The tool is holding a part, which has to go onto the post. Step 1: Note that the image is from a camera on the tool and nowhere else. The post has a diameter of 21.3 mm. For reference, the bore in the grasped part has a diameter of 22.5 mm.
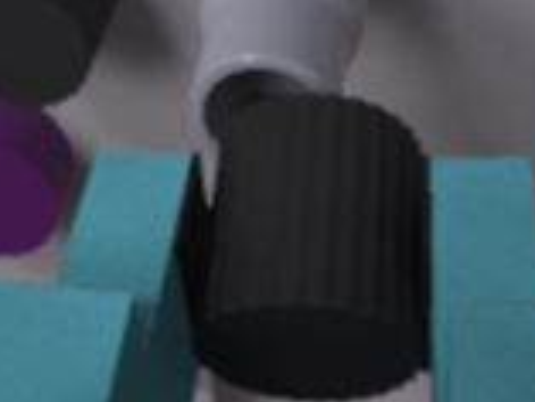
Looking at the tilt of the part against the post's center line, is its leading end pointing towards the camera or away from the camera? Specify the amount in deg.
12.6 degrees towards

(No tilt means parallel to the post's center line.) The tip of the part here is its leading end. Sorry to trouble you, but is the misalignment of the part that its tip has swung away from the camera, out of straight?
No

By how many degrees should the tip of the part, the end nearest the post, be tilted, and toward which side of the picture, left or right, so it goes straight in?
1.9° to the right

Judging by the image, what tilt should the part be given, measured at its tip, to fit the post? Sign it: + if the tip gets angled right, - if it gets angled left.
1.9°

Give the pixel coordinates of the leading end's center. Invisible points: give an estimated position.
(321, 156)

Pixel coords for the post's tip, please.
(264, 118)

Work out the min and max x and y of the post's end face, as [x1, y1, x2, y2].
[192, 58, 337, 173]

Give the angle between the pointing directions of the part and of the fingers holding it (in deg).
10.6

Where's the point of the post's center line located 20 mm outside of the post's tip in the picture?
(247, 218)

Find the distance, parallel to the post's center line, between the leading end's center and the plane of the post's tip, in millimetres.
7 mm

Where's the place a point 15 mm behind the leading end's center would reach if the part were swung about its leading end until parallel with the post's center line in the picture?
(313, 235)

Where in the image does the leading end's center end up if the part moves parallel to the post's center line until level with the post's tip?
(324, 122)

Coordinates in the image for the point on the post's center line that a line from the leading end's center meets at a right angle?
(258, 151)
